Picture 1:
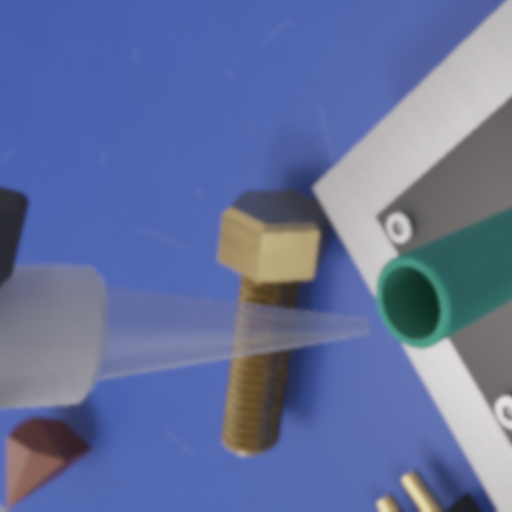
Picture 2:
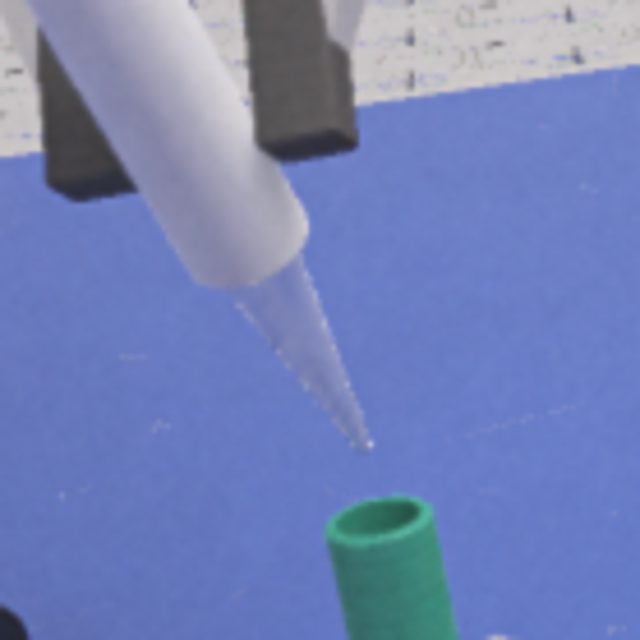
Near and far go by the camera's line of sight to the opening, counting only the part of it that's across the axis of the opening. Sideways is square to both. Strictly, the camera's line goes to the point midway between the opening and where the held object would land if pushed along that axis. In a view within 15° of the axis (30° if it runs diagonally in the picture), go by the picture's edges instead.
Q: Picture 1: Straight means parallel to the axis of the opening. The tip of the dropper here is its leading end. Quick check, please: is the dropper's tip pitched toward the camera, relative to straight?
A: Yes

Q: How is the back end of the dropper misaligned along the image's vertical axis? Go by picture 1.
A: Tilted up
